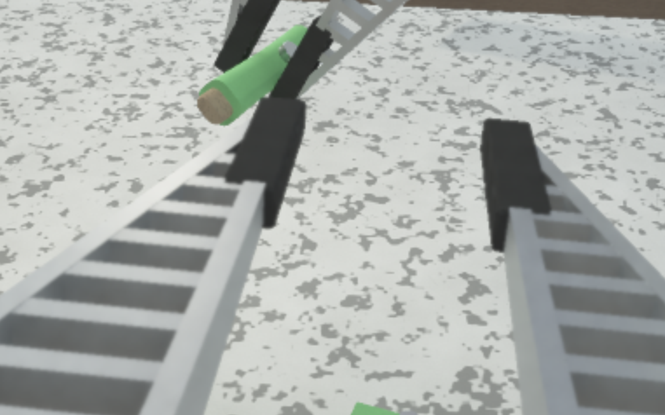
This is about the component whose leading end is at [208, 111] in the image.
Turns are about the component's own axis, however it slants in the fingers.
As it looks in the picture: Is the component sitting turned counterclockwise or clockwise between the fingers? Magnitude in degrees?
18° clockwise
